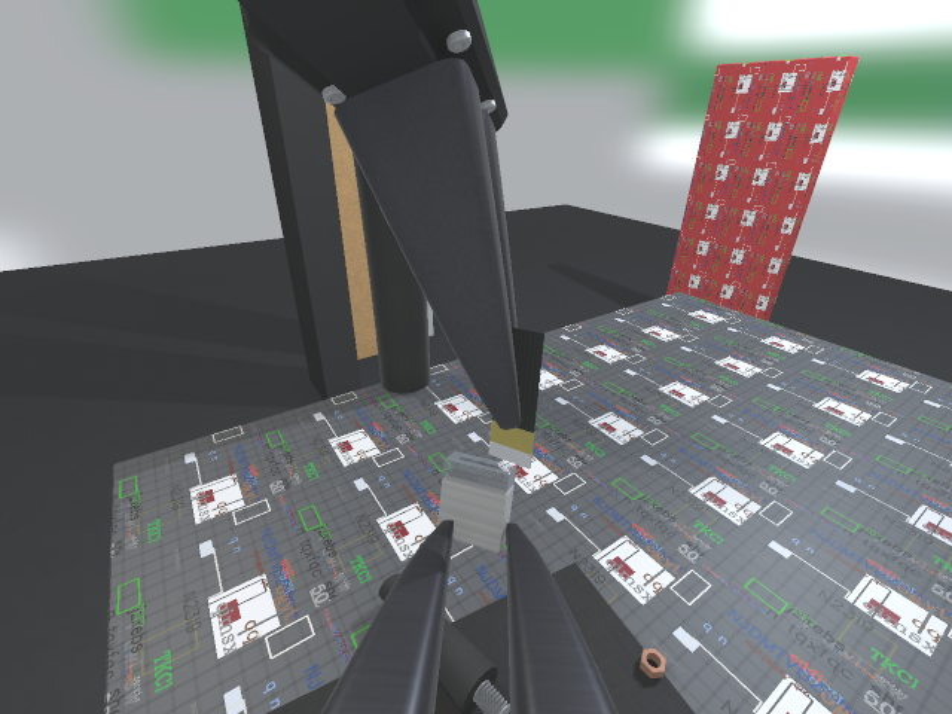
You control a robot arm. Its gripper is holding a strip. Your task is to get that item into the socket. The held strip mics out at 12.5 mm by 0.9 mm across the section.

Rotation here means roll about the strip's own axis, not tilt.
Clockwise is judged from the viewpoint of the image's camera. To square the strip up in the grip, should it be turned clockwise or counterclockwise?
counterclockwise
